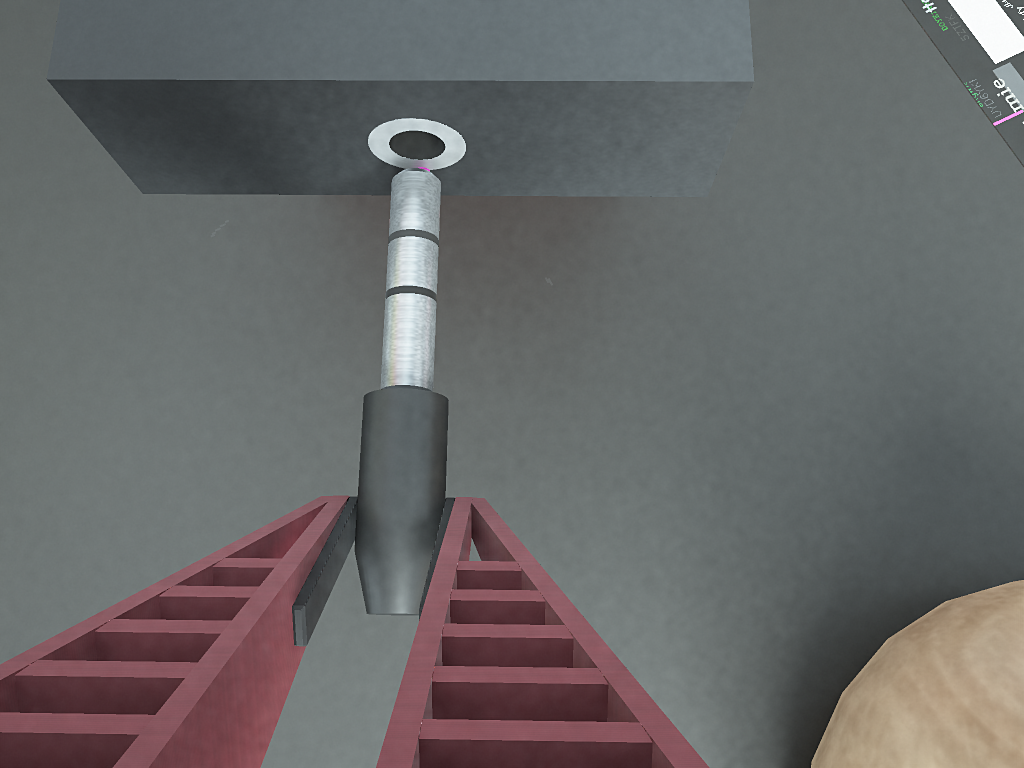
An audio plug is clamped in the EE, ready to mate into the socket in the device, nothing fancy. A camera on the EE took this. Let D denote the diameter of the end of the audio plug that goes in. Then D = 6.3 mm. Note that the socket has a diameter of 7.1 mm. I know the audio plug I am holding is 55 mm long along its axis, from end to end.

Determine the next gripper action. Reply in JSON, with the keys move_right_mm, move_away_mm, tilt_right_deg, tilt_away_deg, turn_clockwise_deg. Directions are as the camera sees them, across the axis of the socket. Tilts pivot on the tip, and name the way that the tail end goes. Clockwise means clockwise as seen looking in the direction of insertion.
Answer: {"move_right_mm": -0.1, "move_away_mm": -3.7, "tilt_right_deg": 0, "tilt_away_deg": 0, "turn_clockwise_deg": 0}
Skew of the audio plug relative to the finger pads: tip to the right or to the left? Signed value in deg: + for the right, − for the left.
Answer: 0
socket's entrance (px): (417, 145)
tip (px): (416, 176)
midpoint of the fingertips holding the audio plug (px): (403, 512)
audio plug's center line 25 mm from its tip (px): (408, 360)
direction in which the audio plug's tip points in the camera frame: [0.01, -0.96, 0.28]
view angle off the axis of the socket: 60°
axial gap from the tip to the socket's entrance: 2.3 mm
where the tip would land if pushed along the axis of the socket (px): (417, 160)
